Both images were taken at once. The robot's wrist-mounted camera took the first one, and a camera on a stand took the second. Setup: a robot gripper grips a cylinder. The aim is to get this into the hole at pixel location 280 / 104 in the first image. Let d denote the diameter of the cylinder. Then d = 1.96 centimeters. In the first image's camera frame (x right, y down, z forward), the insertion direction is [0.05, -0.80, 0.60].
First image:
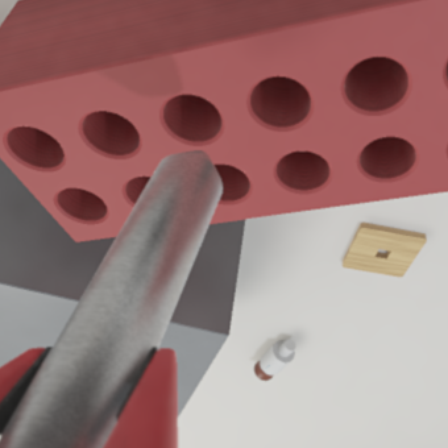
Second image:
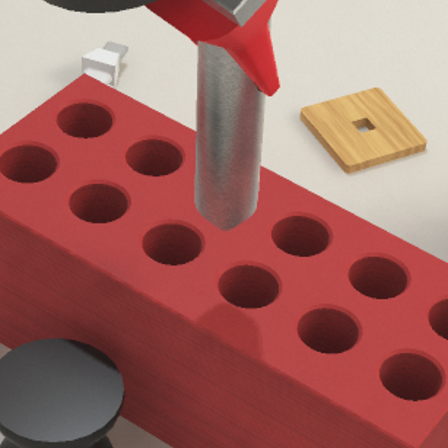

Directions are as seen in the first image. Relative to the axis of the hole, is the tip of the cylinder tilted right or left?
right
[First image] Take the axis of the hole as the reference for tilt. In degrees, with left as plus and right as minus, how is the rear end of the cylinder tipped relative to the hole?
+8°
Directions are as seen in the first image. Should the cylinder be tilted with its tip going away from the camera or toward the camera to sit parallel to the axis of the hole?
toward
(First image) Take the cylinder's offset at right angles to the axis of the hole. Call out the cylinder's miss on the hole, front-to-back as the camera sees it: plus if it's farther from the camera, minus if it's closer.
+6 mm
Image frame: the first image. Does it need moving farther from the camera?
No.
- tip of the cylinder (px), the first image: (200,159)
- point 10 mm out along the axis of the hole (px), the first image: (278,124)
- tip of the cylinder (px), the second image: (225,222)
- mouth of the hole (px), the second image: (172,241)
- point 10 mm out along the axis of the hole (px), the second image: (173,220)
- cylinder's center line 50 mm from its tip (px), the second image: (230,118)
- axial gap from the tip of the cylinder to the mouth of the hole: 25 mm
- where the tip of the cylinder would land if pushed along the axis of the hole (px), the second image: (219,278)
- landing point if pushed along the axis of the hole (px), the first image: (212,106)
